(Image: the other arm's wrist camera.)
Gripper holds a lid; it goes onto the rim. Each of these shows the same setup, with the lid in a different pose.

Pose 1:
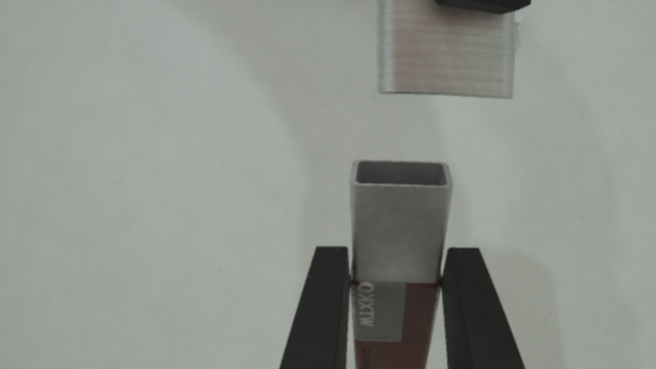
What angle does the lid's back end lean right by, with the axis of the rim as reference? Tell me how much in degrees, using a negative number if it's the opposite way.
-2.7
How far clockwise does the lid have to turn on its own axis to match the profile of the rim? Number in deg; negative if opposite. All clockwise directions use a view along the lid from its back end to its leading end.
0.4
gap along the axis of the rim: 14 mm

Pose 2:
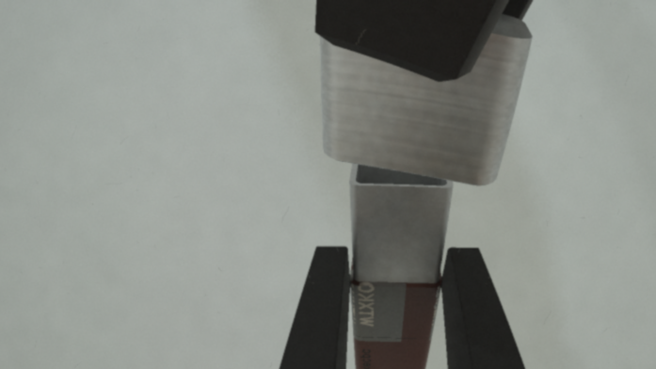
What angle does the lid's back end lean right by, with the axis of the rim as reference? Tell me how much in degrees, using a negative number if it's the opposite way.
2.7
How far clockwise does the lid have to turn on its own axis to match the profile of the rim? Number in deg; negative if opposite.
-11.4
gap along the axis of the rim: 12 mm

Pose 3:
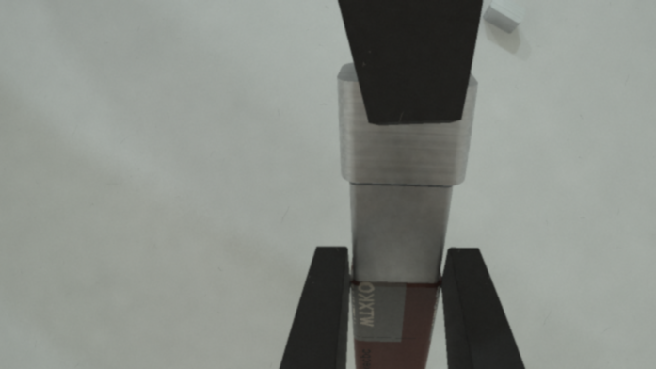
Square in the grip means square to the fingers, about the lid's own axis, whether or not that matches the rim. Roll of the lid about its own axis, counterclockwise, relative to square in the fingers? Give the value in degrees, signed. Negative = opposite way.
-1.0
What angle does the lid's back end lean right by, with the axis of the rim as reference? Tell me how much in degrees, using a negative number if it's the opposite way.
0.1
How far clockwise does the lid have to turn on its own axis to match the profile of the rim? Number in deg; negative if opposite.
0.0
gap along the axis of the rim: 1 mm

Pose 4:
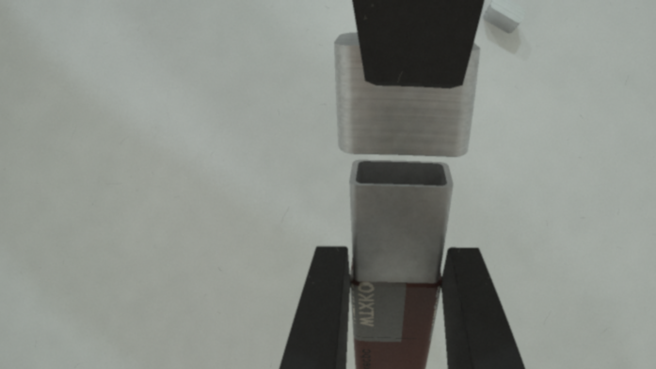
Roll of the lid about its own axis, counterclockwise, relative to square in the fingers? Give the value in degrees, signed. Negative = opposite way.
0.0
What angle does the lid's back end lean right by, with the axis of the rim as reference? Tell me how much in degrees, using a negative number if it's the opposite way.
0.0
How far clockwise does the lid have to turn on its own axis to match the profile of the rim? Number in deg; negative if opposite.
0.0
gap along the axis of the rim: 6 mm

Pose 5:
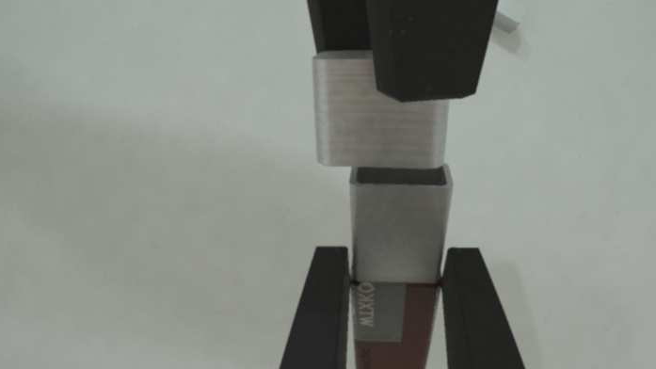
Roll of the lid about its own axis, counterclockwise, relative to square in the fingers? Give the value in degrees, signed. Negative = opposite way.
-27.8
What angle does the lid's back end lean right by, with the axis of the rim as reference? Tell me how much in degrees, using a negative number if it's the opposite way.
0.0
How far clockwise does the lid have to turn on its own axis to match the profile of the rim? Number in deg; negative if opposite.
-0.3
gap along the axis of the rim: 3 mm

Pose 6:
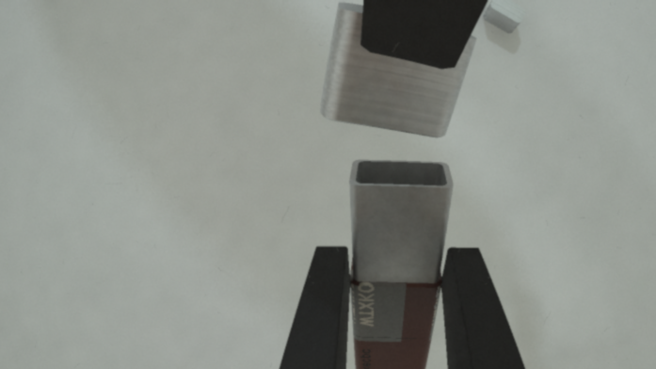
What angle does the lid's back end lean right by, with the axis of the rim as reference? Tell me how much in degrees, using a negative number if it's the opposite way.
11.8
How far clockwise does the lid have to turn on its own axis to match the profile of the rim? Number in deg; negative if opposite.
7.0
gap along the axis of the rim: 9 mm

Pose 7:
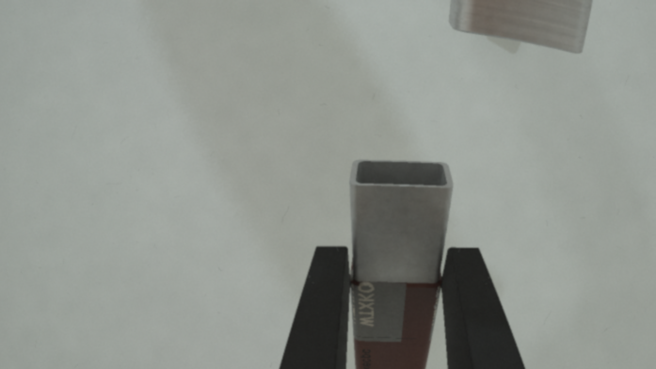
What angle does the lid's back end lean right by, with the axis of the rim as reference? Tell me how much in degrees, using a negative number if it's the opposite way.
2.0
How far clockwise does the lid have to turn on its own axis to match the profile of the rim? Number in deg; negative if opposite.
-4.4
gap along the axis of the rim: 23 mm

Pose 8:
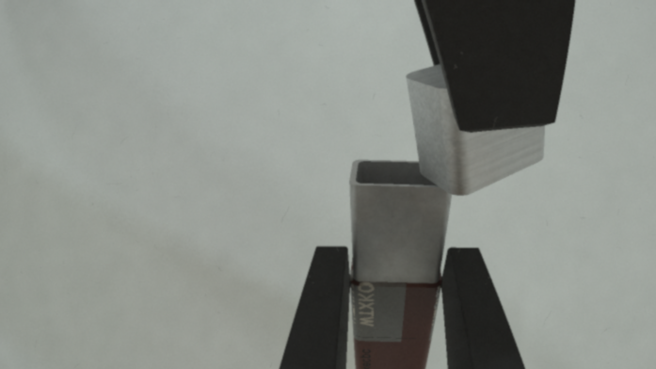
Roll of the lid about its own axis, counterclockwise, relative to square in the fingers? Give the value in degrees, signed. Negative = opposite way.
29.5
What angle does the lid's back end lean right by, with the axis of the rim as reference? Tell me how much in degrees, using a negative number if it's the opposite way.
-10.6
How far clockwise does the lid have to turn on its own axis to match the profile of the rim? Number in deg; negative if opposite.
29.5
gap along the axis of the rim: 3 mm
